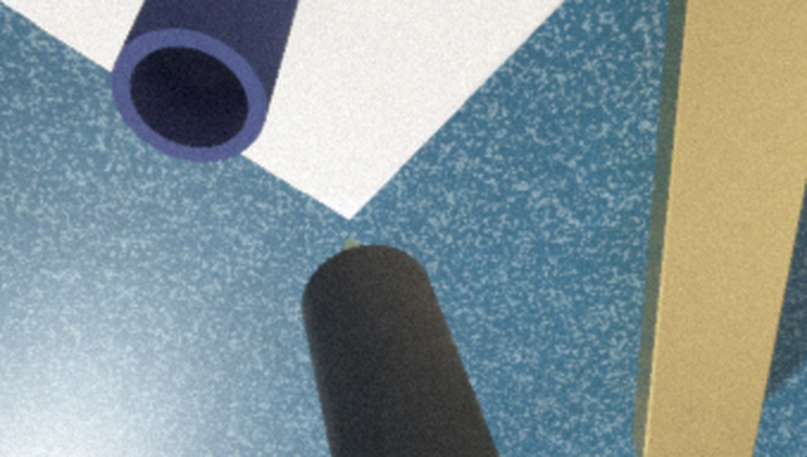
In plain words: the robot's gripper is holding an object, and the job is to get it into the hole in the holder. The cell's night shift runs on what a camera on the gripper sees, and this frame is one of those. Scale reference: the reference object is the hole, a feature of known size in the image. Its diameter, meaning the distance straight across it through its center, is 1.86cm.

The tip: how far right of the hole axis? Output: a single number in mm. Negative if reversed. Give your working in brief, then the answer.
Tip at (350, 244), hole at (189, 99)
Gap along the axis ≈ 16.9 mm
Pushed straight in, it lands at (361, 177)
Its miss has a component of 186.3 px right
Scale that way ≈ 6.33 px/mm
Offset = 186.3 / 6.33 = 29.4 mm
=> 29.4

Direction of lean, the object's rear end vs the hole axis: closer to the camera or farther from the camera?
Closer

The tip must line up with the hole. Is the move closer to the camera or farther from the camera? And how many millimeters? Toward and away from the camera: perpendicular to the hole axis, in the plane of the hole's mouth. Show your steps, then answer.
Tip at (350, 244), hole at (189, 99)
Gap along the axis ≈ 16.9 mm
Pushed straight in, it lands at (361, 177)
Its miss has a component of 27.0 px farther from the camera
Scale that way ≈ 4.99 px/mm
Offset = 27.0 / 4.99 = 5.4 mm
=> Closer, 5.4 mm

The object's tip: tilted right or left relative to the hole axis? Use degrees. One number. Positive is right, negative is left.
-11
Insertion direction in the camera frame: [0.04, -0.73, 0.68]
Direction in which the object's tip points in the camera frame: [-0.22, -0.57, 0.79]
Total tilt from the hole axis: 19 degrees
